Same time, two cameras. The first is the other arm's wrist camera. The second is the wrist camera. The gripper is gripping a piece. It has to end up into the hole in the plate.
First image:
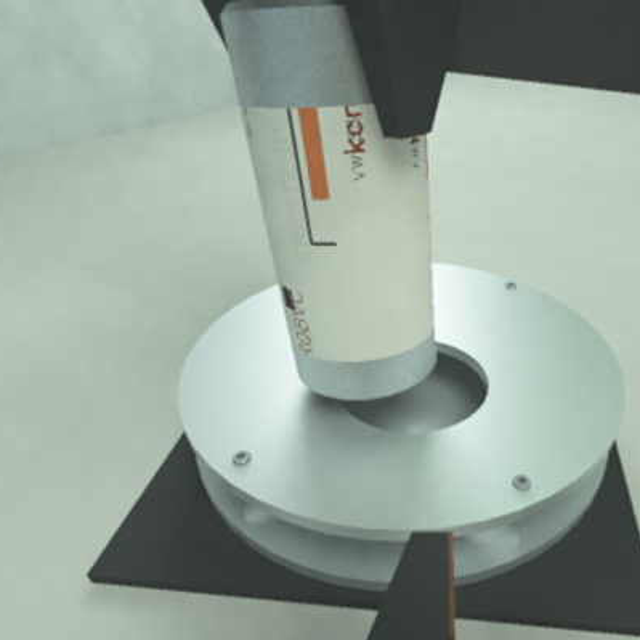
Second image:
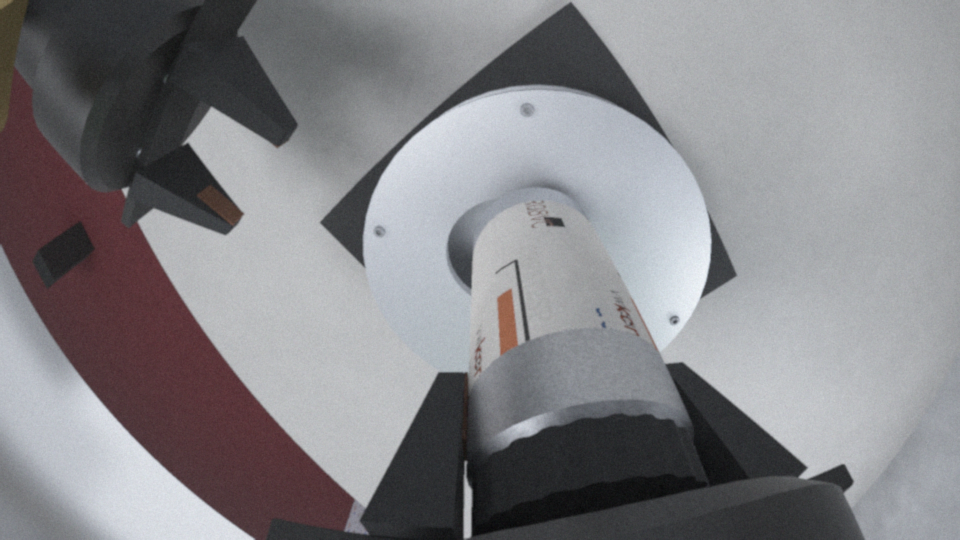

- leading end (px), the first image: (367, 364)
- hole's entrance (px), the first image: (412, 380)
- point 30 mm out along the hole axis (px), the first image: (413, 307)
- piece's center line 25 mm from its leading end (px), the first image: (359, 298)
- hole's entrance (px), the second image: (508, 257)
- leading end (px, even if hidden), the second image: (533, 241)
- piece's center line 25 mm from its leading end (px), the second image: (541, 274)
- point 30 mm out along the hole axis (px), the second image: (504, 296)
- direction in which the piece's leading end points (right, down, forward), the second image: [0.00, -0.52, 0.85]
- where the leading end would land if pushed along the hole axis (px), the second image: (532, 233)
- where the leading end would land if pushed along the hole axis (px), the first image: (368, 381)

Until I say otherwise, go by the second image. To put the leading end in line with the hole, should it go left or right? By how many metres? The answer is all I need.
0.0102 m left

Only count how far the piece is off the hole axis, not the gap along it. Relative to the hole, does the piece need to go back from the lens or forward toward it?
Back from the lens, 12.0 mm.

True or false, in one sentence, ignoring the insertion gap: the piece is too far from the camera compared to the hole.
False, it is not too far from the camera.

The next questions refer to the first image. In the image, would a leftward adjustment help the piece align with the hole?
No

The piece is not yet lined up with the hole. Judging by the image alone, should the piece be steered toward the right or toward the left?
Toward the right
